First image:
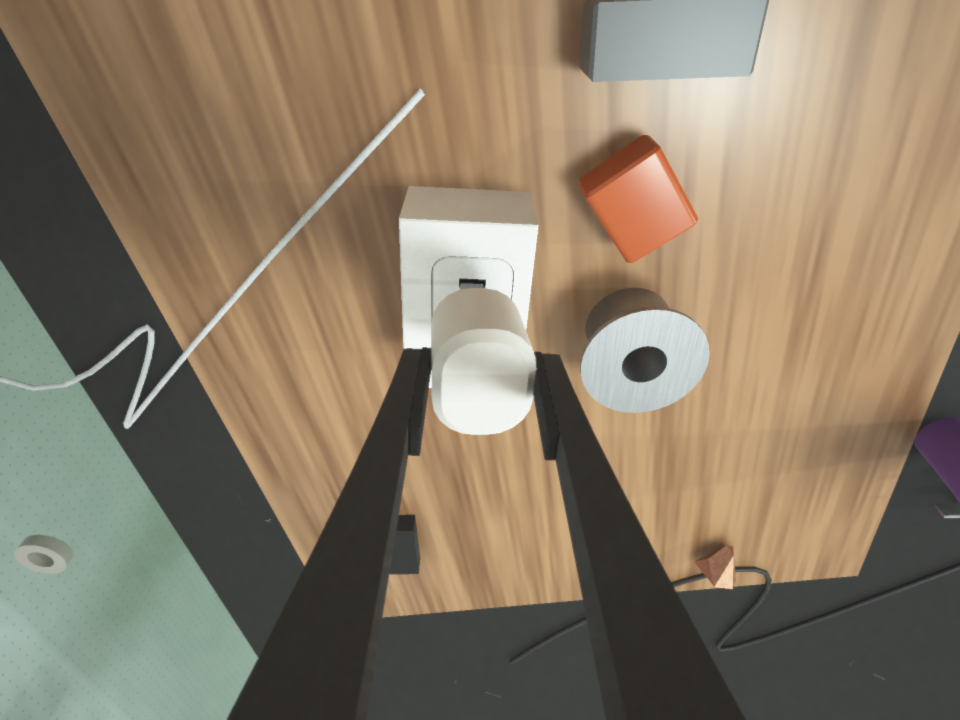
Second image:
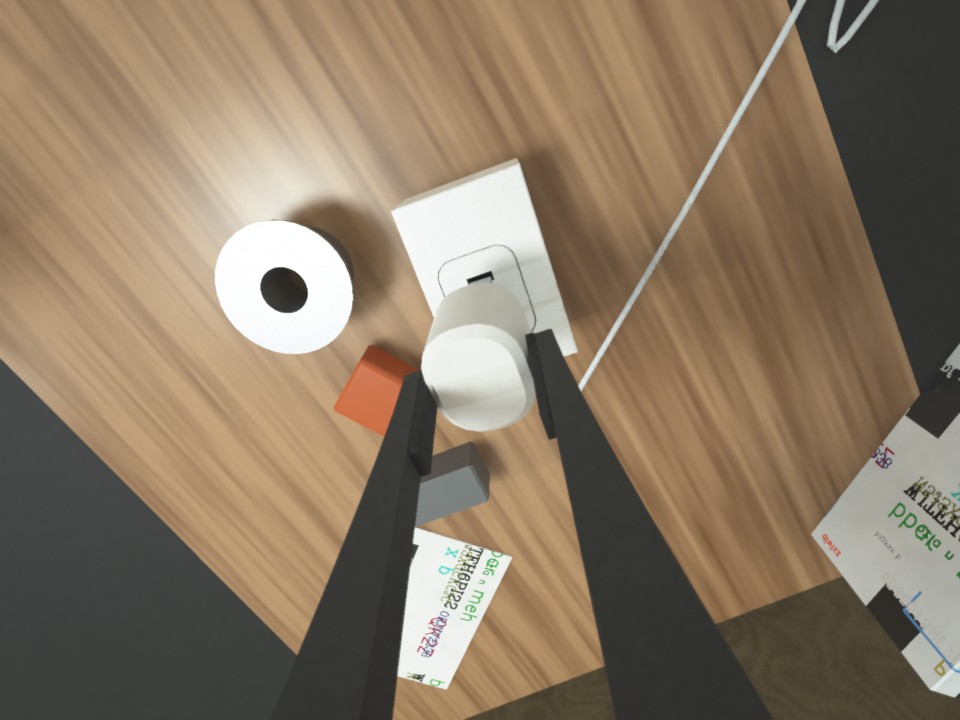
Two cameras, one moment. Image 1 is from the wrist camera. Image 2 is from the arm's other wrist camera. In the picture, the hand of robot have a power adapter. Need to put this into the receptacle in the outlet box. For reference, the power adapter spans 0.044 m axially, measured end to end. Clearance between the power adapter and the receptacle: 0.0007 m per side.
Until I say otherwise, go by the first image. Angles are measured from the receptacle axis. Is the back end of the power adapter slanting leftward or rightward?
It slants rightward.
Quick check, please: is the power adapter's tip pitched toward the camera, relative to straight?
No
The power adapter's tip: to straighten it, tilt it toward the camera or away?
Toward, by 6.1°.
